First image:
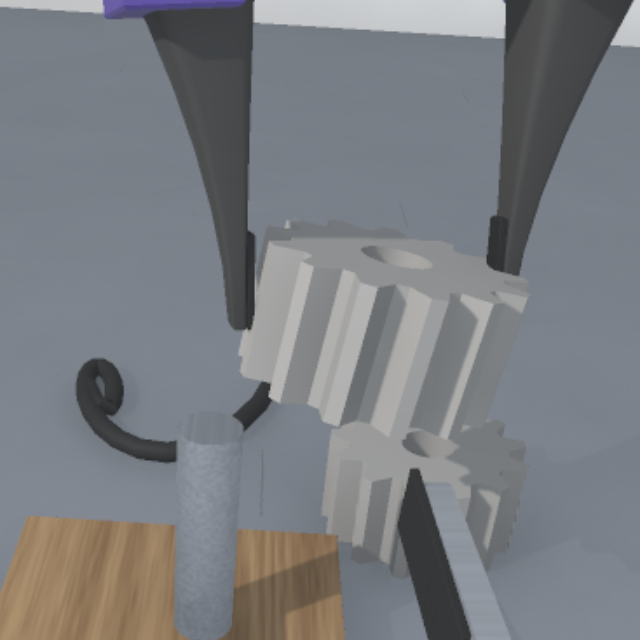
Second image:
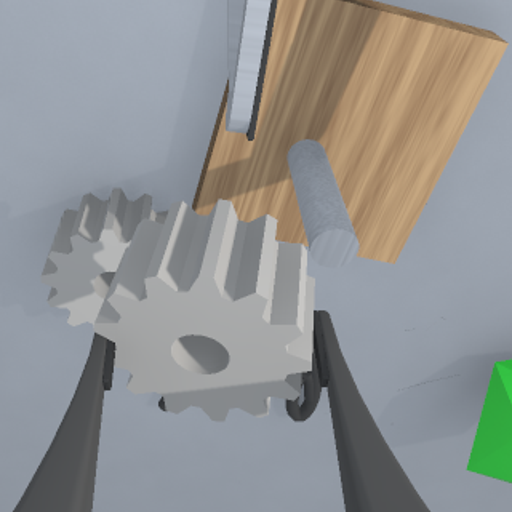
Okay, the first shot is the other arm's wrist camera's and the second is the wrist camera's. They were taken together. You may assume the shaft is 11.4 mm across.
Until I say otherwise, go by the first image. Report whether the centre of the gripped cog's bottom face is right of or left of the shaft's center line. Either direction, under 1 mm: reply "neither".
Right

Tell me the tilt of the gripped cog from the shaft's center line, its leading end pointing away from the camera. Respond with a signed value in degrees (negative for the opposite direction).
-7

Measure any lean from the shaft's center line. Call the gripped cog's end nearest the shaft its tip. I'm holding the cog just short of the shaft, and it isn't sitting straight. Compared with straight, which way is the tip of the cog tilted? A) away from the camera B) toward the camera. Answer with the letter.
B

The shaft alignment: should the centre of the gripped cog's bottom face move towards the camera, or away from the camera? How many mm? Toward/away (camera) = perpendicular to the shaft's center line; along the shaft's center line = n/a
Towards, 11.7 mm

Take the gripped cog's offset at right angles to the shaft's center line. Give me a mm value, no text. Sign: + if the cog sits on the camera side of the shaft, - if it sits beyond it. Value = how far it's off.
-11.7

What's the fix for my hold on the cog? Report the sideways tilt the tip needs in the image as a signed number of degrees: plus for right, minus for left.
9°
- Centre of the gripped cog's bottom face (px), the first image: (360, 383)
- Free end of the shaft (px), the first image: (210, 427)
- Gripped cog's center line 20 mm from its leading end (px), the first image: (392, 273)
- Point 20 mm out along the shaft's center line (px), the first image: (214, 320)
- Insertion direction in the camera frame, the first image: [0.00, 0.82, 0.57]
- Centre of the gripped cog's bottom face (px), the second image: (217, 274)
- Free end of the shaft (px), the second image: (334, 248)
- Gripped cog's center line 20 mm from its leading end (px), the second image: (202, 344)
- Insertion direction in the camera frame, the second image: [-0.01, -0.50, 0.87]
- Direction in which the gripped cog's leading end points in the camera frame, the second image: [0.17, -0.56, 0.81]
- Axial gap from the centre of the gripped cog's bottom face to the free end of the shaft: 4.4 mm
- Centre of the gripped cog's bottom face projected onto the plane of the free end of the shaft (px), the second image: (217, 262)
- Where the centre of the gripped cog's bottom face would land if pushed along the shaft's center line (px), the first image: (357, 405)

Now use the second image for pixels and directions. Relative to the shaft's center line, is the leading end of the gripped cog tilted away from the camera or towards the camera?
Towards

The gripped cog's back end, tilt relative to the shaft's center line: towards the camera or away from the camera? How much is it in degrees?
Away, 2 deg

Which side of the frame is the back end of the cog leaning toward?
Left
